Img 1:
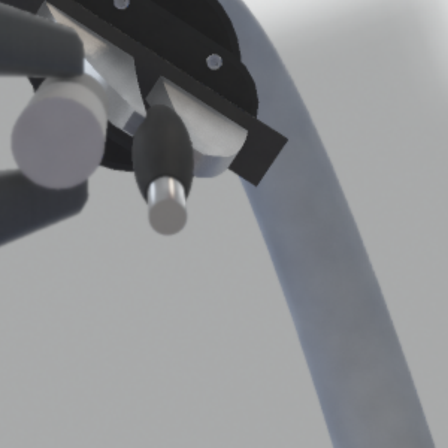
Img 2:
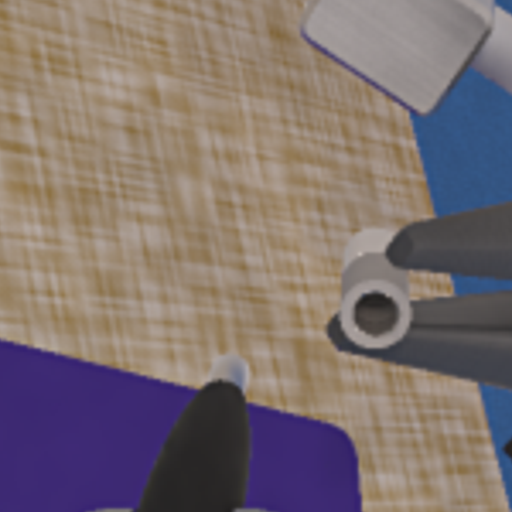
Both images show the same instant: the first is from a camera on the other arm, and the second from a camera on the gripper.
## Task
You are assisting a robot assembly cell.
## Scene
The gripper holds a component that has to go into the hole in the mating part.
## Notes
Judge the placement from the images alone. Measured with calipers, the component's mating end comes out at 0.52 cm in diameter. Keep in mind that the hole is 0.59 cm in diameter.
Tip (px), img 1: [167, 217]
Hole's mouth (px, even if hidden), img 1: [71, 106]
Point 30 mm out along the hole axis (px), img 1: [82, 77]
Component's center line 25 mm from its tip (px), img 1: [163, 170]
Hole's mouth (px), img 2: [375, 314]
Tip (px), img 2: [230, 372]
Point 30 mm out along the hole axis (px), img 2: [376, 407]
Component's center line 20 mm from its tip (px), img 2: [213, 431]
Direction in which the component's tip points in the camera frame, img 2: [0.02, -0.46, 0.89]
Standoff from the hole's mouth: 4.5 mm
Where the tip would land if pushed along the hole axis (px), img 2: [233, 359]
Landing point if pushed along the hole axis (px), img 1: [169, 226]

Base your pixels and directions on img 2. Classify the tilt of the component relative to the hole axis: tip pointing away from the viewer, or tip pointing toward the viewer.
Away

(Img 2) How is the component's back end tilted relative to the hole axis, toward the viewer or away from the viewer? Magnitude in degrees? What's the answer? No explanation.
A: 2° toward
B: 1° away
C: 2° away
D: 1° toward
A

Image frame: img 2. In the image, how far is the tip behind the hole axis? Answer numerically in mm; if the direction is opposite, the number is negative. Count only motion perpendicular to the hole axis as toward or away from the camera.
8.7

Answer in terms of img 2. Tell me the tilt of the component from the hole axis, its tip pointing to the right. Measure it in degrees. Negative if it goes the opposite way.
0
